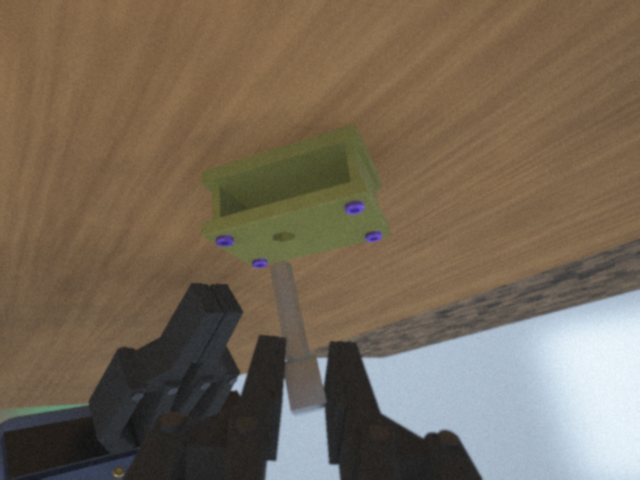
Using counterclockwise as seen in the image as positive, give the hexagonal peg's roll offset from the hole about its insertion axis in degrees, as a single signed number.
-23
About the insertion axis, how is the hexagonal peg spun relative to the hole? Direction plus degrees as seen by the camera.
CW 23°
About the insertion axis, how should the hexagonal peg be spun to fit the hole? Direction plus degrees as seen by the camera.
CCW 23°
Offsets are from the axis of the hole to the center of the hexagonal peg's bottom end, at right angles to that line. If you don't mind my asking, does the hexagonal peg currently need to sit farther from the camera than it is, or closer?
closer
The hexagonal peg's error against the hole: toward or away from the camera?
Away
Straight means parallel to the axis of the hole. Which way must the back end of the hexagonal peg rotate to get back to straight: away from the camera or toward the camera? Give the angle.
Away from the camera, 3°
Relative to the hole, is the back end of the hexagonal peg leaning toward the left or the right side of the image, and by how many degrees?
Toward the right side, 6 degrees
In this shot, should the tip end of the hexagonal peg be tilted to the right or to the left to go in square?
It should be tilted to the right.
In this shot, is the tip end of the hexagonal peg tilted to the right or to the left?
It's tilted to the left.
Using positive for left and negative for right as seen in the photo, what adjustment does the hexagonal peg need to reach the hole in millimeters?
-2.0 mm
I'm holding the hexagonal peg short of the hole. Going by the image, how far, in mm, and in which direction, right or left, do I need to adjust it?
2.0 mm, right
